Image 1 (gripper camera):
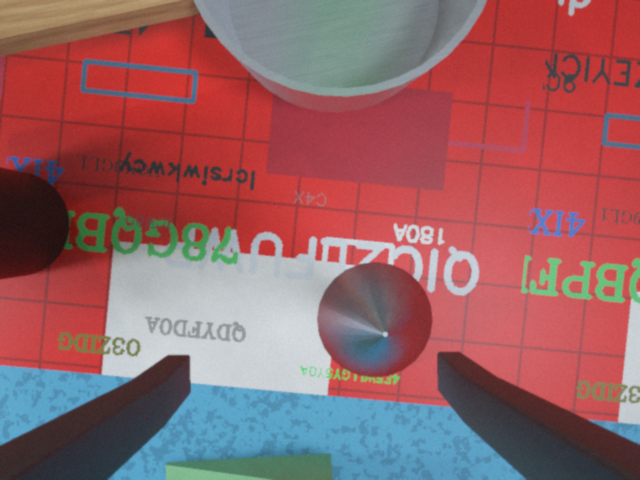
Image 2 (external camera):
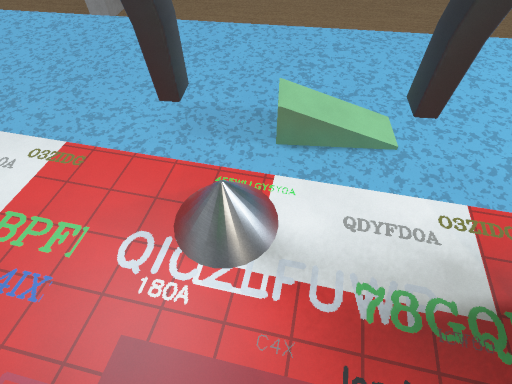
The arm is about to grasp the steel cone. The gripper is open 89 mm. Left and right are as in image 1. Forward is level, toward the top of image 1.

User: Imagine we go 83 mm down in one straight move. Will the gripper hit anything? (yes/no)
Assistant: yes
